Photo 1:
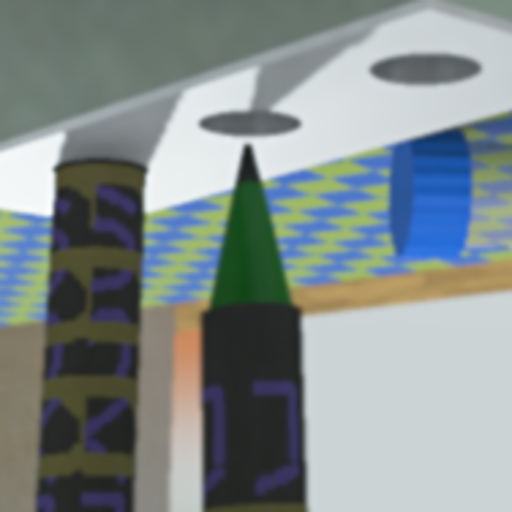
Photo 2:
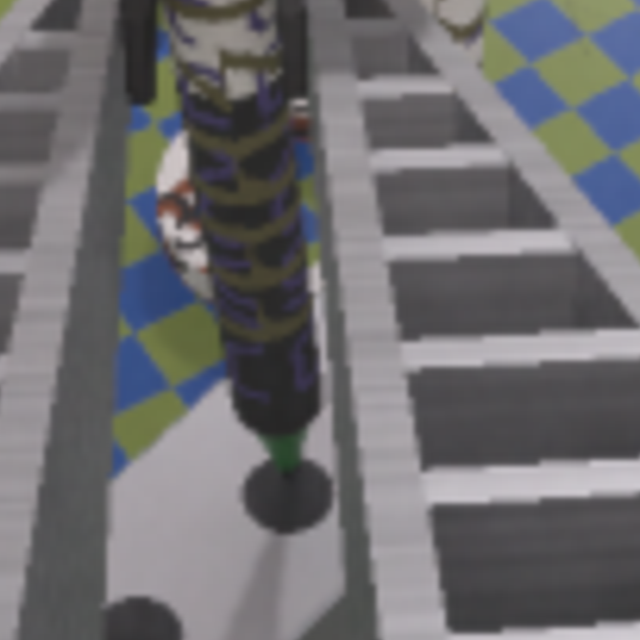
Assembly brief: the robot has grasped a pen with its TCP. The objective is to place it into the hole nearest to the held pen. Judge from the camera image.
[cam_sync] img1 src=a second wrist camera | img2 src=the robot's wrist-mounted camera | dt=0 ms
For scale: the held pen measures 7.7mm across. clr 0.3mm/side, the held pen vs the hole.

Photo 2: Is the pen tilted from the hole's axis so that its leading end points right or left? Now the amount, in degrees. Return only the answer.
Right, 2.1°
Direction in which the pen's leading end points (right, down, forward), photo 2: [0.08, 0.71, 0.70]

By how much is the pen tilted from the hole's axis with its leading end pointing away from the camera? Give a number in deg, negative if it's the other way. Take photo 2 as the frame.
-0.3

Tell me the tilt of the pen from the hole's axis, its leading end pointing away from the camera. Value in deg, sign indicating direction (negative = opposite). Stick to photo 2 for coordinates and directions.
-0.3
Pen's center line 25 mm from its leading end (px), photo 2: (265, 317)
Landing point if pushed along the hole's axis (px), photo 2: (290, 486)
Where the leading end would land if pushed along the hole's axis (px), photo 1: (247, 126)
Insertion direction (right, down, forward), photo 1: [-0.03, -0.92, 0.39]
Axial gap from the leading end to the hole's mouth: 1 mm
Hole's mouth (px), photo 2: (288, 494)
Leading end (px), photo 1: (247, 144)
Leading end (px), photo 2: (289, 478)
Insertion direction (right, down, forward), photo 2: [0.04, 0.71, 0.70]
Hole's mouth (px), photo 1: (250, 124)
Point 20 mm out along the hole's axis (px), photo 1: (245, 386)

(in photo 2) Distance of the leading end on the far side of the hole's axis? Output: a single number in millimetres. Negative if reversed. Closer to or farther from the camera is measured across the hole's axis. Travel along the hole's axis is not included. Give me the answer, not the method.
1
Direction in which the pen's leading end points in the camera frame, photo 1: [-0.06, -0.92, 0.38]
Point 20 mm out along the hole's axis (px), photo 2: (278, 370)

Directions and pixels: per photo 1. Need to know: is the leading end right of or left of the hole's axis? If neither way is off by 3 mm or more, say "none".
none
